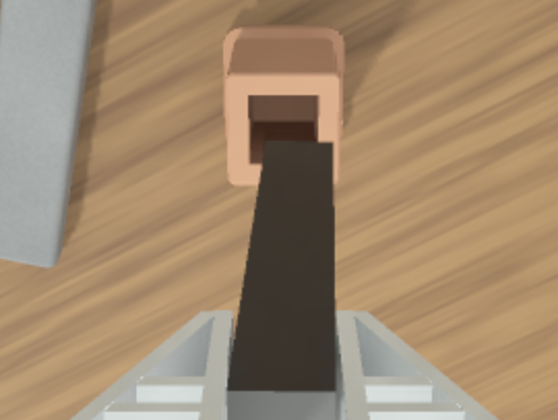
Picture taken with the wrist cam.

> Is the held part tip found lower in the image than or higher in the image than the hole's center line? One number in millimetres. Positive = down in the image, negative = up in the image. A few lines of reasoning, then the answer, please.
Tip at (299, 174), hole at (283, 130)
Gap along the axis ≈ 22.0 mm
Pushed straight in, it lands at (298, 141)
Its miss has a component of 11.2 px down in the image
Scale that way ≈ 5.61 px/mm
Offset = 11.2 / 5.61 = 2.0 mm
So: +2.0

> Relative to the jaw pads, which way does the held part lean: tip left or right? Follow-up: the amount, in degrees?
Right, 2°

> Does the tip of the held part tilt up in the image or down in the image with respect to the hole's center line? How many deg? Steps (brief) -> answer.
Tip at (299, 174)
50 mm back along its center line: (291, 293)
If it were straight, that would be at (303, 279)
The difference has a component of 14.6 px down in the image
At about 7.48 px/mm, that's 14.6 / 7.48 = 2.0 mm
Its back end leans asin(2.0 / 50) = 2° that way, so its tip points up in the image
So: Up, 2°

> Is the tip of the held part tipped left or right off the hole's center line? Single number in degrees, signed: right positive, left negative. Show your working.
Tip at (299, 174)
50 mm back along its center line: (291, 293)
If it were straight, that would be at (303, 279)
The difference has a component of 12.5 px left
At about 7.92 px/mm, that's 12.5 / 7.92 = 1.6 mm
Its back end leans asin(1.6 / 50) = 2° that way, so its tip points right
So: +2

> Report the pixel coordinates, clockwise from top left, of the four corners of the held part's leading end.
(265, 140), (333, 141), (332, 206), (266, 206)

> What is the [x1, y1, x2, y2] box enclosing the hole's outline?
[248, 94, 319, 164]

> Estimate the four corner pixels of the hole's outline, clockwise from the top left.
(248, 94), (319, 94), (318, 164), (249, 164)

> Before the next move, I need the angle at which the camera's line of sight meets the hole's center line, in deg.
13°

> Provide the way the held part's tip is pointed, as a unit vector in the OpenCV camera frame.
[0.03, -0.46, 0.89]
